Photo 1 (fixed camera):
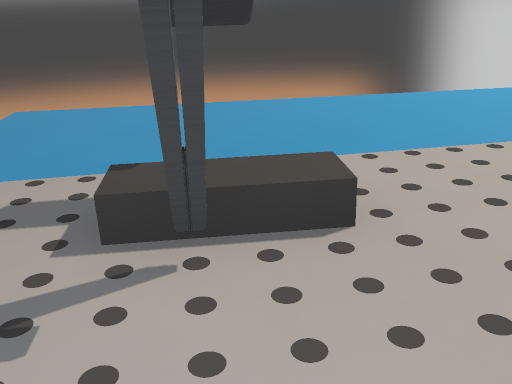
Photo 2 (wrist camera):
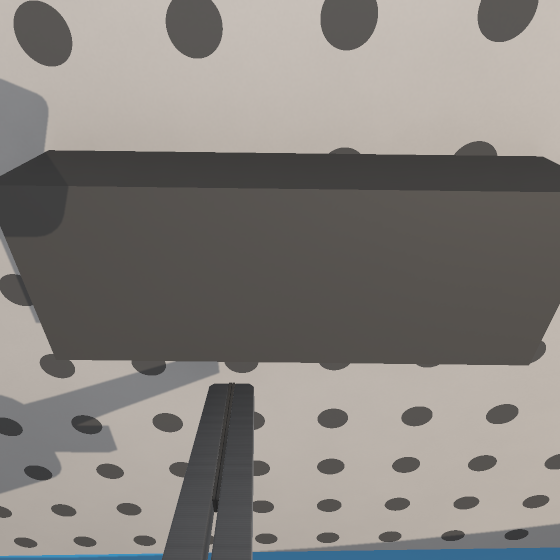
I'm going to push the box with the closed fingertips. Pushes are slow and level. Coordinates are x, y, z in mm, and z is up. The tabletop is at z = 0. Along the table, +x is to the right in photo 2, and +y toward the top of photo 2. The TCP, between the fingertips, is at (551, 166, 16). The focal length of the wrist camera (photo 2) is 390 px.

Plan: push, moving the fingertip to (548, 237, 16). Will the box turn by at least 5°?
Yes

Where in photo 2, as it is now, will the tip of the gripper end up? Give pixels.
(200, 183)

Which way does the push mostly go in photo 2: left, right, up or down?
up

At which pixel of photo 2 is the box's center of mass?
(294, 260)

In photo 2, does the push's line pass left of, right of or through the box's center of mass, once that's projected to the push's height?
Left of it
